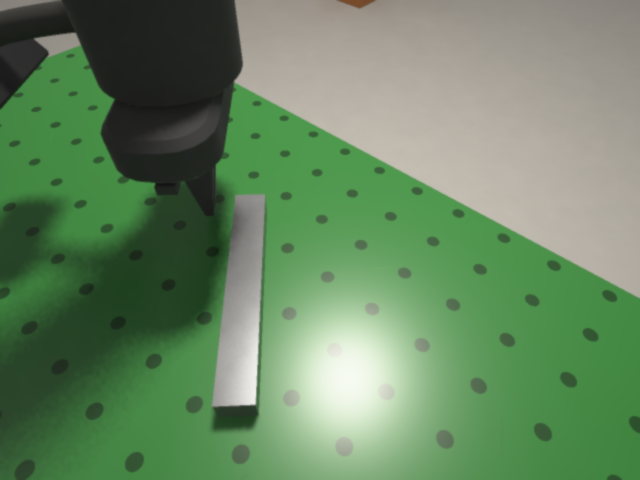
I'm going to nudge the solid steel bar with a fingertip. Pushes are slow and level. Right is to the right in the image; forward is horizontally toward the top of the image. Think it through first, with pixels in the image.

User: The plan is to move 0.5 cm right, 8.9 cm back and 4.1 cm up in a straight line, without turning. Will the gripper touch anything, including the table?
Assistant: Path of the gripper's tip: (210, 210) to (176, 284)
Height above the table: 0.5 cm to 4.6 cm
Nothing is in the way.
Answer: No
